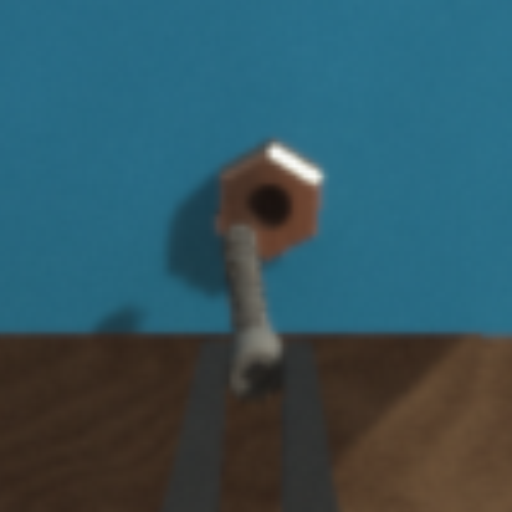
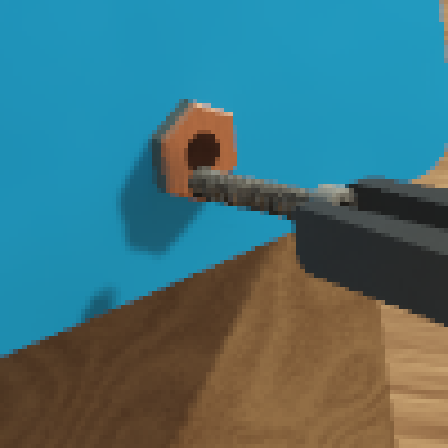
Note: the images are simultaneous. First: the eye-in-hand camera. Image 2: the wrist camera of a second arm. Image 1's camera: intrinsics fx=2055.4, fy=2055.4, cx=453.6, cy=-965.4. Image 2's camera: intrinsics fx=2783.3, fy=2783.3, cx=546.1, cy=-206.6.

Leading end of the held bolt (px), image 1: [239, 241]
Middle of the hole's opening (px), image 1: [269, 207]
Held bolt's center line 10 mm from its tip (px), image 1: [248, 312]
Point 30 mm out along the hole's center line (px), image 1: [262, 430]
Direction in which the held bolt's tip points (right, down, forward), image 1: [-0.18, -0.01, 0.98]
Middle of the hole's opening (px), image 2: [202, 152]
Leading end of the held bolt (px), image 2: [198, 182]
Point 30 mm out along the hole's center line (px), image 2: [419, 207]
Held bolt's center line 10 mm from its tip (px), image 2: [276, 199]
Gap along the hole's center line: 2 mm
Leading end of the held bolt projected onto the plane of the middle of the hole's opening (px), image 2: [184, 179]
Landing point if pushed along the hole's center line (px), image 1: [240, 228]

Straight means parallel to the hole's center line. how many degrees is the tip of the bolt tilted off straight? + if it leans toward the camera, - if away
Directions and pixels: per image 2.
+6°

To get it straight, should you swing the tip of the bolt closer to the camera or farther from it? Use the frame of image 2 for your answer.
farther

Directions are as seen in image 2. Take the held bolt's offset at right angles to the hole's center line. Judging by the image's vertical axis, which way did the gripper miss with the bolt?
Down

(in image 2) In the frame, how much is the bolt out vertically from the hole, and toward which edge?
3 mm, toward the bottom edge

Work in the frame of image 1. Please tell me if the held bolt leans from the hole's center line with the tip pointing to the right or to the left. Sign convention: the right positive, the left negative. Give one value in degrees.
-6

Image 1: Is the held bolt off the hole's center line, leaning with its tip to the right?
No
